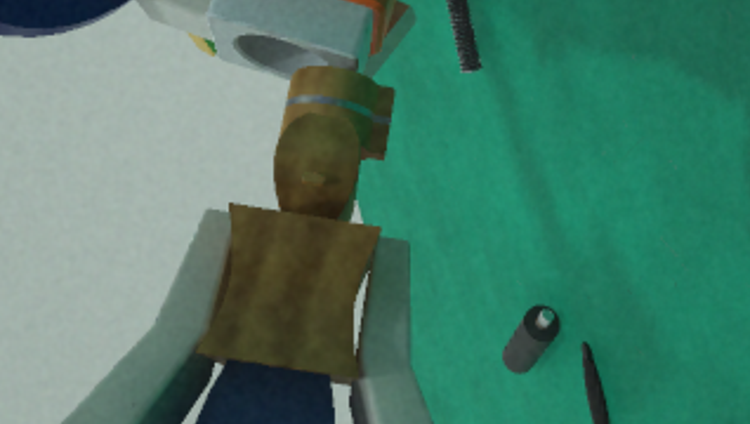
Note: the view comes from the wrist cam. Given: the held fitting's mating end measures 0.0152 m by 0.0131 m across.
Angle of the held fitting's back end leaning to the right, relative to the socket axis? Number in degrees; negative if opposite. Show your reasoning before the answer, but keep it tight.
Tip at (336, 81)
30 mm back along its center line: (297, 291)
If it were straight, that would be at (268, 285)
The difference has a component of 30.2 px to the right
At about 7.53 px/mm, that's 30.2 / 7.53 = 4.0 mm
Its back end leans asin(4.0 / 30) = 8° that way, so its tip points to the left
Answer: 8
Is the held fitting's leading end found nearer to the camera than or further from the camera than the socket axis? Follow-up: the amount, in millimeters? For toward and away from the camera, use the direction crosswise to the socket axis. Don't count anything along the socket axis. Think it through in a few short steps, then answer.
Tip at (336, 81), socket at (283, 59)
Gap along the axis ≈ 1.9 mm
Pushed straight in, it lands at (340, 70)
Its miss has a component of 8.4 px nearer to the camera
Scale that way ≈ 2.23 px/mm
Offset = 8.4 / 2.23 = 3.8 mm
Answer: 3.8 mm nearer
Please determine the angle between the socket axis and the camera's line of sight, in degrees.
71
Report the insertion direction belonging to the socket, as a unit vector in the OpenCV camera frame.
[0.28, -0.88, 0.38]
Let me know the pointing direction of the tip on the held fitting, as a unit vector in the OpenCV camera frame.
[0.14, -0.92, 0.37]
